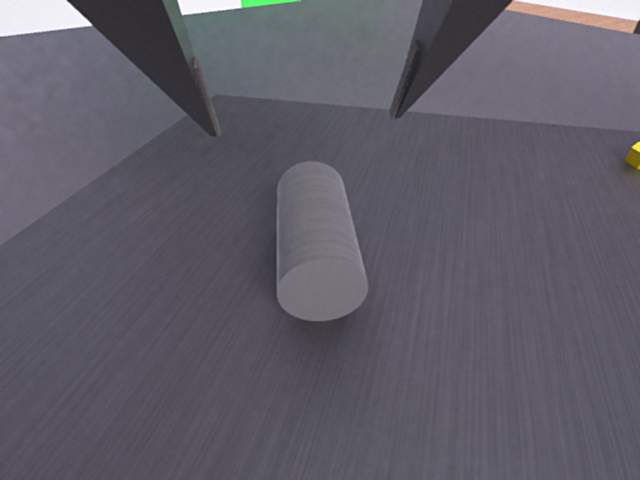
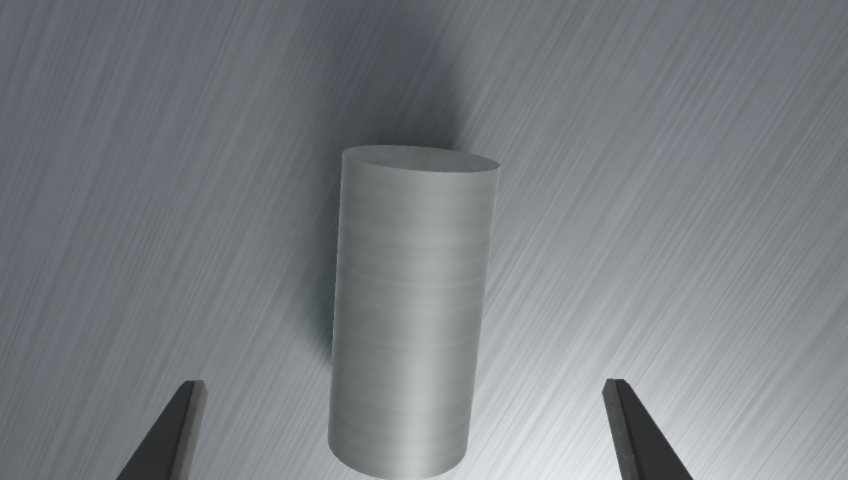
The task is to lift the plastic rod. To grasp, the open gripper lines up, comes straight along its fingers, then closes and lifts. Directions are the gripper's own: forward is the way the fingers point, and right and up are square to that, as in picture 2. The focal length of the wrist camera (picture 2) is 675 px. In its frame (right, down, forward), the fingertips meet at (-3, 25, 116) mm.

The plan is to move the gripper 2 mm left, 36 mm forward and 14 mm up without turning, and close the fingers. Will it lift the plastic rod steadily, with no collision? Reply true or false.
false

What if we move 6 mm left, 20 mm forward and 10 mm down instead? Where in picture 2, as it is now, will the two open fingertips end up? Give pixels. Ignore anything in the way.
(204, 327) and (542, 326)

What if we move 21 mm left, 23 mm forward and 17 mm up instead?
(93, 222) and (481, 223)

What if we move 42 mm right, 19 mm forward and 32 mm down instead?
(441, 389) and (739, 388)

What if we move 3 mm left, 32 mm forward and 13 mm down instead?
(237, 291) and (549, 291)
